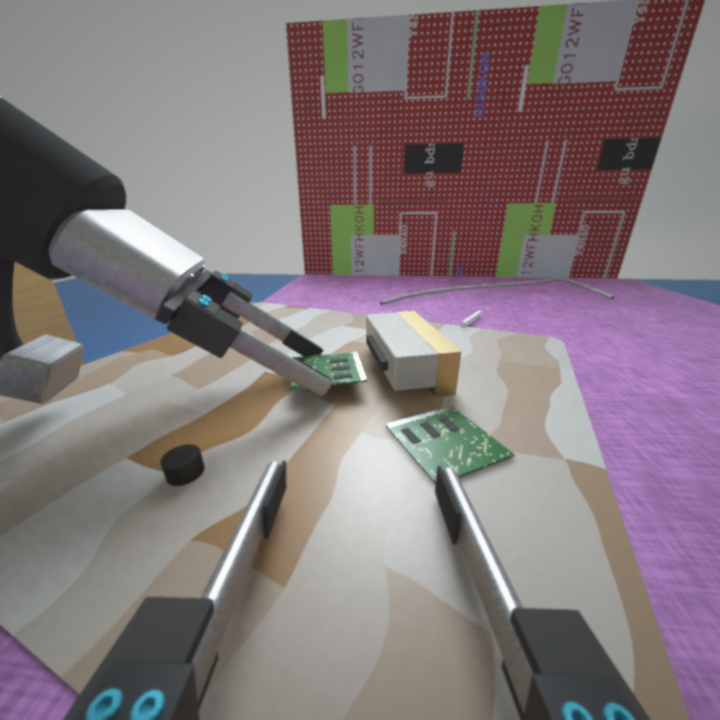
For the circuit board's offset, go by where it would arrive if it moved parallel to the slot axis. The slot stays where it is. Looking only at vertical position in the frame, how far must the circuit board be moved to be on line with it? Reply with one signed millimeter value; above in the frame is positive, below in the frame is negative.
+10 mm
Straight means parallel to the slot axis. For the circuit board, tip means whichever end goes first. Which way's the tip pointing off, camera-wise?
Toward the camera.
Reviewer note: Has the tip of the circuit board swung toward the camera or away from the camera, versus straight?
The tip has swung 2° toward the camera.
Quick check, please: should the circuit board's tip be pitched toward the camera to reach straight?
No
